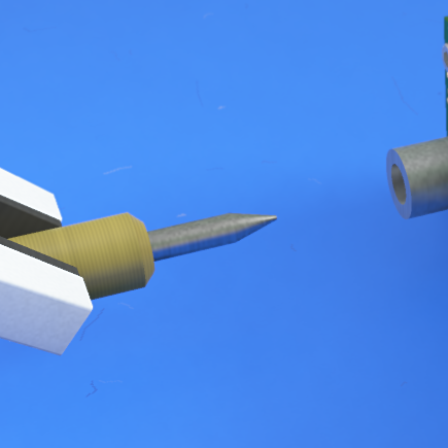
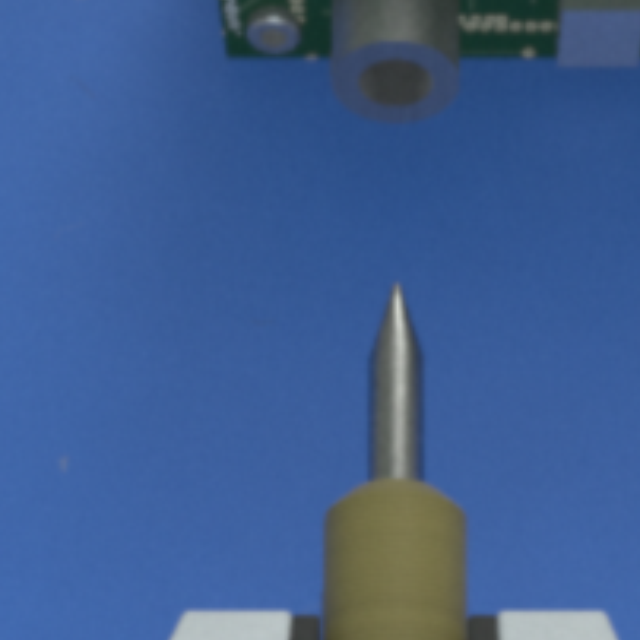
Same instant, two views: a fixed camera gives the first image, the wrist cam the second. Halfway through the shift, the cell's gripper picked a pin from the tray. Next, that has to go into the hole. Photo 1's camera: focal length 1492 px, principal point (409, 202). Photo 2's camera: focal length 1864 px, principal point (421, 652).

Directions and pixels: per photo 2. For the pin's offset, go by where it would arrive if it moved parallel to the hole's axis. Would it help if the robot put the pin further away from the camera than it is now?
No
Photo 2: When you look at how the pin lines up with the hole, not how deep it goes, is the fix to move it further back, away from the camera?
No
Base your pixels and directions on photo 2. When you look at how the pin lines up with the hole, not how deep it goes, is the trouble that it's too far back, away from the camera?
Yes
